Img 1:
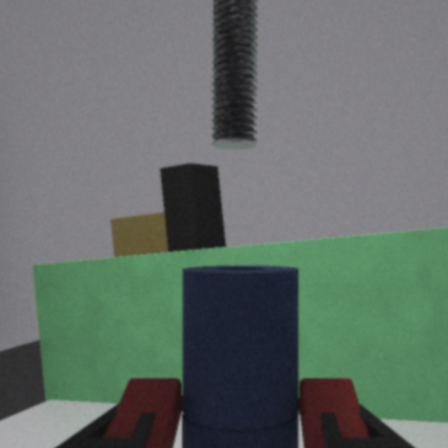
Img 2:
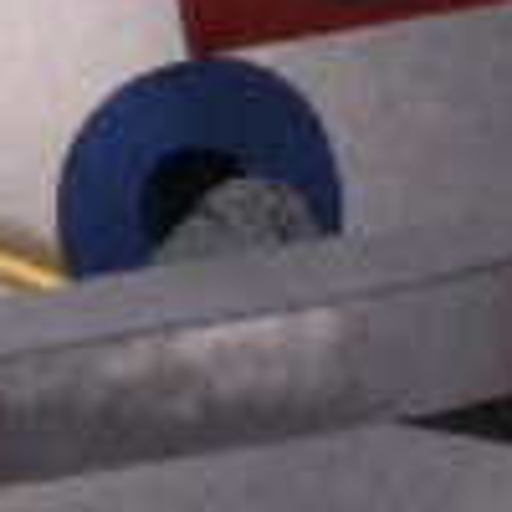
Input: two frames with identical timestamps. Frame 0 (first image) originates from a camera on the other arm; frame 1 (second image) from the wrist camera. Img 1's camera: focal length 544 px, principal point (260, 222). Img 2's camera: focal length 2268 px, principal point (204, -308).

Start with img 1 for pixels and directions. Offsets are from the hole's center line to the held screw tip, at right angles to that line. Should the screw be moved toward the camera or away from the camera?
away from the camera

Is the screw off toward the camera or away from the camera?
toward the camera

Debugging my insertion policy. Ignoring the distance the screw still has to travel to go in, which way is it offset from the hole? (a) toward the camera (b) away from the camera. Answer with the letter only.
a

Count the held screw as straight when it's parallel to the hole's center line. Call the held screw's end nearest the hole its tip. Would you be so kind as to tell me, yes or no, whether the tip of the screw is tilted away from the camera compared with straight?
No

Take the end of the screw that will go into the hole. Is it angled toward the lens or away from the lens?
Toward the lens

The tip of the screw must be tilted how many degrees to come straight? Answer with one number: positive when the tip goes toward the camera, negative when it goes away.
-2°

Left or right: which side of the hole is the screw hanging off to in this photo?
left

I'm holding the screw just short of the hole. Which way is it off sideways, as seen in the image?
Left.
